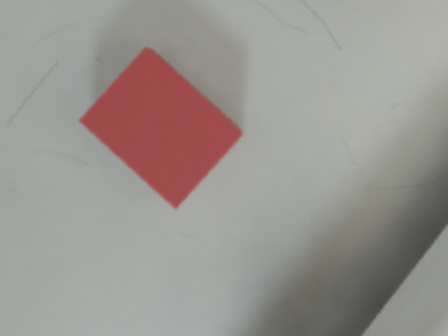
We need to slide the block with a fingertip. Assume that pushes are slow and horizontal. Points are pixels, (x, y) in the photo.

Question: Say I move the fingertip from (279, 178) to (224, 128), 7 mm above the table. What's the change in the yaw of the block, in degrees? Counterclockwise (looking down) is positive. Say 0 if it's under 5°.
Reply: 12
